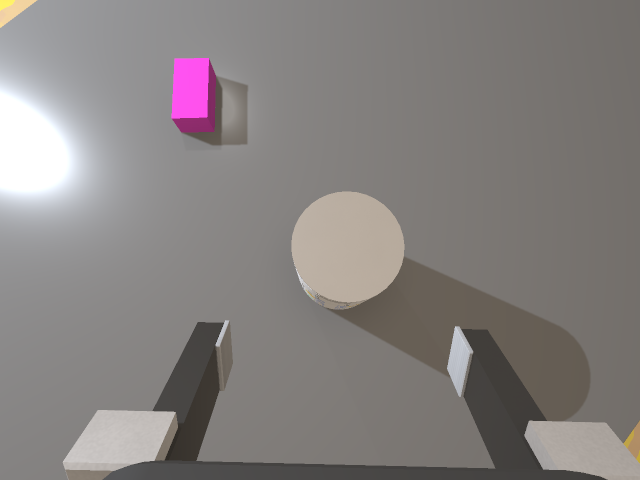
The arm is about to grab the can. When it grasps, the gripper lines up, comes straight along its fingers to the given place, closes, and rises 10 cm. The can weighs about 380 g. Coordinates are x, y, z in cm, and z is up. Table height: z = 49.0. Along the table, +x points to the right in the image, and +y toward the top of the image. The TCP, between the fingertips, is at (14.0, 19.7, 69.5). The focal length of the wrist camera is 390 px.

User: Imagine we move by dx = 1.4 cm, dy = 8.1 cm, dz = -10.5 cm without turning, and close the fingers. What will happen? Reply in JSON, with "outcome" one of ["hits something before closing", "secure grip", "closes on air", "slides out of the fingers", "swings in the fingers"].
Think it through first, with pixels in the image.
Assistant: Open fingertips: (290, 214) and (411, 218)
Their height above the table: 10.0 cm
Way in: clear.
The fingers overlap it by 2.0 cm from their tips.
Width at the pads: 7.2 cm
Once gripped, the pads press on it about 10° from head-on.
Weight: about 380 g
Center of mass: (342, 259)
The pads can hold that.
Answer: {"outcome": "secure grip"}

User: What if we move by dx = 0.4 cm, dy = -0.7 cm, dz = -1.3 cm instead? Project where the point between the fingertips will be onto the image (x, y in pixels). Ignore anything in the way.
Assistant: (350, 362)

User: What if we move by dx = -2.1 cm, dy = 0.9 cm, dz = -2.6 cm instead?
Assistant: (291, 322)

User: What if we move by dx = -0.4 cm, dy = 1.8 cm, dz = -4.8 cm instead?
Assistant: (326, 303)

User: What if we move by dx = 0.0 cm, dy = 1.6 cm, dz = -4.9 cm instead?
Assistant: (334, 307)
